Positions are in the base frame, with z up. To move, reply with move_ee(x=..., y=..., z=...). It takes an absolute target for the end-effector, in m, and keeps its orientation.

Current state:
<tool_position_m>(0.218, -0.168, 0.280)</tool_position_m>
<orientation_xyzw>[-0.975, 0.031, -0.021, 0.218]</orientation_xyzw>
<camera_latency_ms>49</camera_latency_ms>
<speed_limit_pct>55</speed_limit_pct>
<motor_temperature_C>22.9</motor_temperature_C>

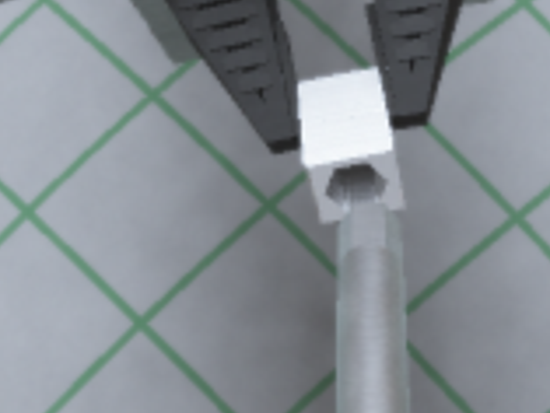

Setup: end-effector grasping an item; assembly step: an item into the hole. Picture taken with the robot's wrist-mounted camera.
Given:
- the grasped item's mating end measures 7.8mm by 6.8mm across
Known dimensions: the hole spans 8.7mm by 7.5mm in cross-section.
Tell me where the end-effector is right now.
(0.218, -0.168, 0.280)
